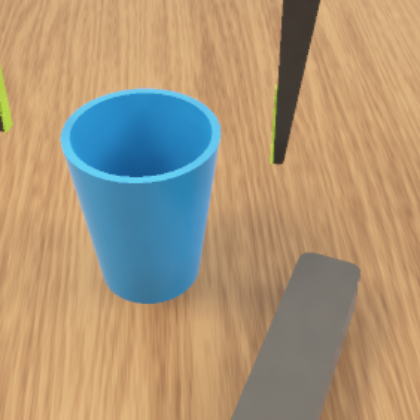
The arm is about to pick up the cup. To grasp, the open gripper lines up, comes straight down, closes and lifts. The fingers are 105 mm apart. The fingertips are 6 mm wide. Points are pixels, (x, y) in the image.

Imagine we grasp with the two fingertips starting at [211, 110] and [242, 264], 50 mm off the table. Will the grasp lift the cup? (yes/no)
no
